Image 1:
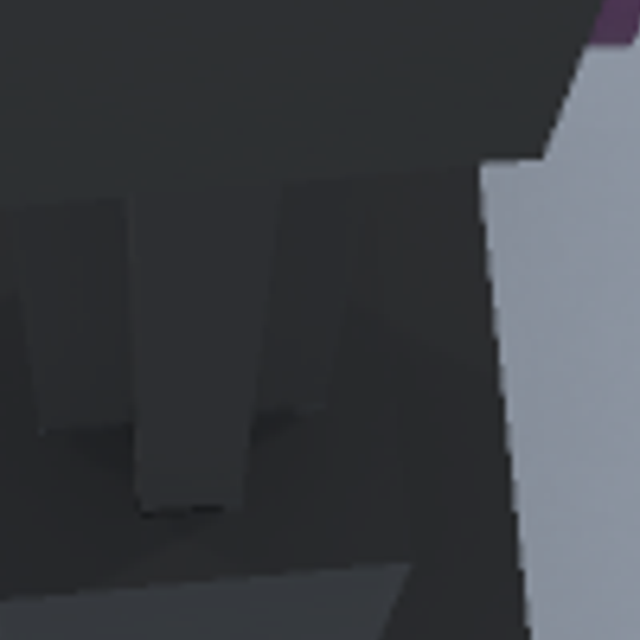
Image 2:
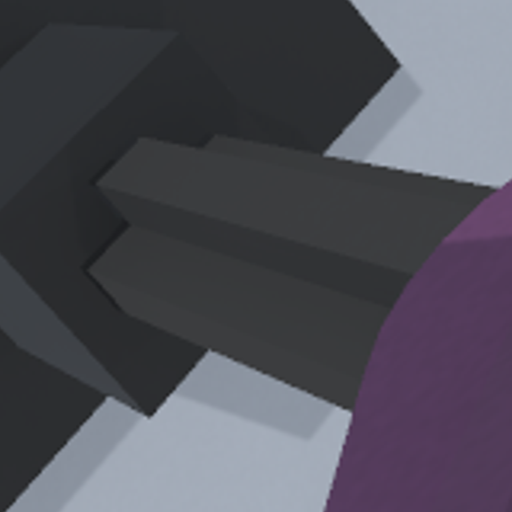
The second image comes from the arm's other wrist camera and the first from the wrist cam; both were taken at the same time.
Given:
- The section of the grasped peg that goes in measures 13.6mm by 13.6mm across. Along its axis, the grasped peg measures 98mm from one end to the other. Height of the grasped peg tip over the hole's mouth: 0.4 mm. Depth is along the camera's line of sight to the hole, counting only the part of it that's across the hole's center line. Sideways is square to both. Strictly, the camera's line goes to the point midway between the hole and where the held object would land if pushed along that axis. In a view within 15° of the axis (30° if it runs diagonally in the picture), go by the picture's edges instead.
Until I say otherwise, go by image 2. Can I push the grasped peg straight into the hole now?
Yes. It's lined up and straight, so guide it straight in.
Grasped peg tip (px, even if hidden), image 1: (177, 371)
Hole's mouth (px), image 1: (178, 372)
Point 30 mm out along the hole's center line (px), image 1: (183, 216)
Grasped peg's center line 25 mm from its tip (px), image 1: (180, 243)
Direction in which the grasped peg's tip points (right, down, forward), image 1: [-0.01, 0.14, 0.99]
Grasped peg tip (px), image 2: (167, 220)
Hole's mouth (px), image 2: (165, 220)
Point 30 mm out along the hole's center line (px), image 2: (339, 271)
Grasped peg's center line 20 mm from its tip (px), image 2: (276, 253)
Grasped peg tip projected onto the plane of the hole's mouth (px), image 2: (166, 220)
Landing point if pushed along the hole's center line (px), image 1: (177, 373)
